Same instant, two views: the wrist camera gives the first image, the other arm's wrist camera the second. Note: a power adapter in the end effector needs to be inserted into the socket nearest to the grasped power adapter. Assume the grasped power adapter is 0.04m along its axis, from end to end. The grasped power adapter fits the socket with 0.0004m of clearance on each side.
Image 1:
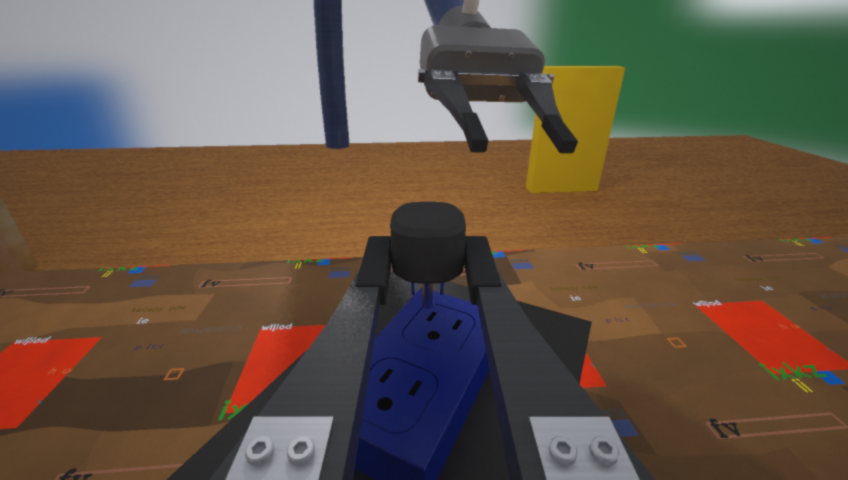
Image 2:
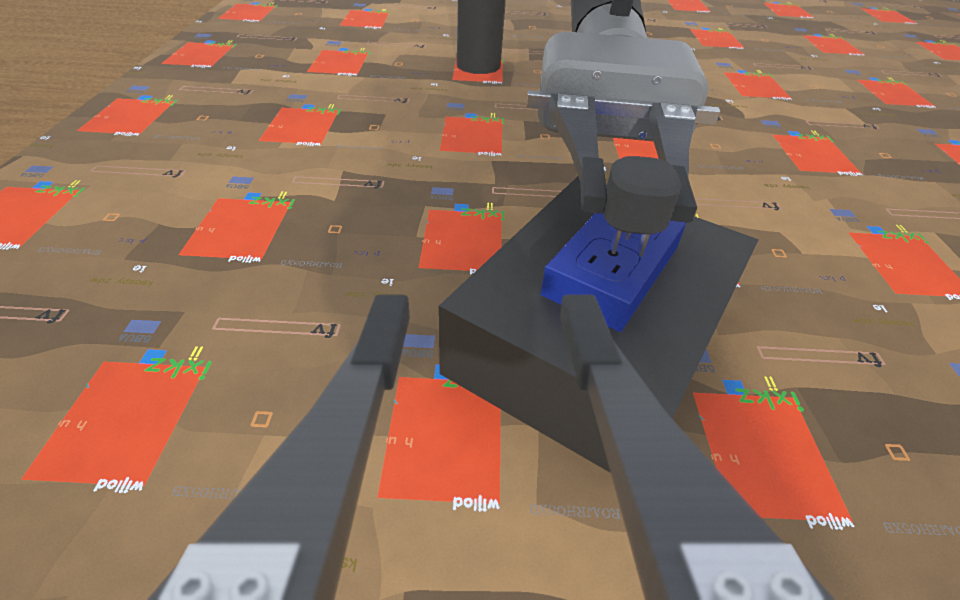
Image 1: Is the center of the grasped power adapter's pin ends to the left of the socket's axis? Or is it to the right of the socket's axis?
Left
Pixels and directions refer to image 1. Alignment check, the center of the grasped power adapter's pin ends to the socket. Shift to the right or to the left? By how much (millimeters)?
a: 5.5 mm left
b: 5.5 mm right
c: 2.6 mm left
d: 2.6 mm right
b
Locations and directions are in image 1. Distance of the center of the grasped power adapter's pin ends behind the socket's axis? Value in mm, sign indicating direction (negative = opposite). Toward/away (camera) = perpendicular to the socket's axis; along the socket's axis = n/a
+4.1
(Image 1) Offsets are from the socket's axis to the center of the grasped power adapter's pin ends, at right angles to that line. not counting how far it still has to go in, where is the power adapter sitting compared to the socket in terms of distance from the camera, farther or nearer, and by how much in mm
farther, 4.1 mm
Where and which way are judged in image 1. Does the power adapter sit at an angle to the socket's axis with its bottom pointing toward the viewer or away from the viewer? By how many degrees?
Toward, 0.3 deg
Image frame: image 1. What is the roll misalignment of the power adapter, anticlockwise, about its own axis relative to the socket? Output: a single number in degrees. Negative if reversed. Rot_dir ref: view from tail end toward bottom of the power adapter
+27.2
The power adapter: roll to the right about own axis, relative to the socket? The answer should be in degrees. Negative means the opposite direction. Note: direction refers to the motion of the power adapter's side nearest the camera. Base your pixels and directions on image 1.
+27.2
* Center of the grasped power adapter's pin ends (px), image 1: [427, 298]
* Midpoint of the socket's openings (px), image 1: [439, 327]
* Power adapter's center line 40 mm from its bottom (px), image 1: [428, 214]
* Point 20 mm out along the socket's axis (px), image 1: [440, 290]
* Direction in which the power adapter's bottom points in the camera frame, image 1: [0.00, 0.89, 0.47]
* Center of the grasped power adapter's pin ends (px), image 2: [625, 245]
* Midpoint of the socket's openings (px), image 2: [608, 258]
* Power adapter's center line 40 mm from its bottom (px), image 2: [646, 171]
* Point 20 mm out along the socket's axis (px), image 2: [617, 226]
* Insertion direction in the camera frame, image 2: [-0.04, 0.72, 0.69]
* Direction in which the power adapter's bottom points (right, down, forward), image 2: [-0.04, 0.72, 0.70]
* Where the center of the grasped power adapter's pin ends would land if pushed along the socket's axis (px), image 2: [619, 265]
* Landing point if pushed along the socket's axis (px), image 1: [427, 320]
